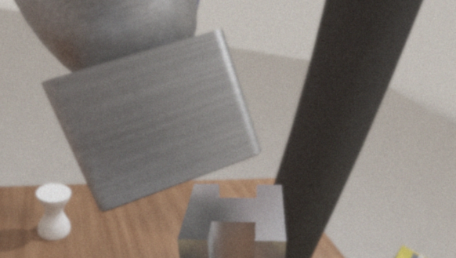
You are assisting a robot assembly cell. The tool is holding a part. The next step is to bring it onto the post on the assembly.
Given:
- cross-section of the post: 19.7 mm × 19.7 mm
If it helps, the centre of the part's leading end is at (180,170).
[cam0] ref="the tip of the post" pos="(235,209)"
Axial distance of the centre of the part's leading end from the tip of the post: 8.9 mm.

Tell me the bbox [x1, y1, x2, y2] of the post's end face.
[177, 183, 285, 240]

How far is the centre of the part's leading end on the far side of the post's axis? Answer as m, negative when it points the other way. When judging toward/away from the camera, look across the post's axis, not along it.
0.0017

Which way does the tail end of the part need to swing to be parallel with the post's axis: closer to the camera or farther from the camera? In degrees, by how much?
18° closer

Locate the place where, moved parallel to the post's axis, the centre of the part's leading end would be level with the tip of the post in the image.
(184,208)

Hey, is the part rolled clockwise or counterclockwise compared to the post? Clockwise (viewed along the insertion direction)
counterclockwise

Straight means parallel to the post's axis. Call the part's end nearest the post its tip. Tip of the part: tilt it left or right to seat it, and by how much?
Left by 16°

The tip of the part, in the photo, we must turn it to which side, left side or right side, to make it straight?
left

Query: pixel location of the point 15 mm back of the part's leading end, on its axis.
(150,93)
